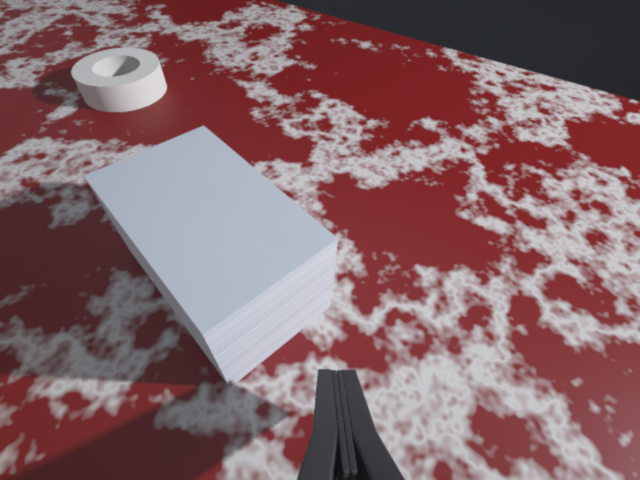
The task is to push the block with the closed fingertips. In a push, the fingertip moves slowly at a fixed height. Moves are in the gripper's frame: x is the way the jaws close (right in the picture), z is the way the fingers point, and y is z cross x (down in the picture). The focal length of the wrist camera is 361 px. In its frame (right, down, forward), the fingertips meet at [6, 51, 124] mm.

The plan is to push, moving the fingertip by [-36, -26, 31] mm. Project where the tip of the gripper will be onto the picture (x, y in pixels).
[246, 287]

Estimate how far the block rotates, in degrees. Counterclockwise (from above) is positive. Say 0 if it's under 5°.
0

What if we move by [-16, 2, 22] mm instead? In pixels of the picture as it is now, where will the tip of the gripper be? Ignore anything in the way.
[291, 359]

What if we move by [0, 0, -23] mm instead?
[341, 438]

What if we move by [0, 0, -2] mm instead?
[336, 392]

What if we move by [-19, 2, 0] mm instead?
[281, 395]

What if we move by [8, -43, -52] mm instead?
[406, 350]

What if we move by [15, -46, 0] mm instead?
[388, 259]
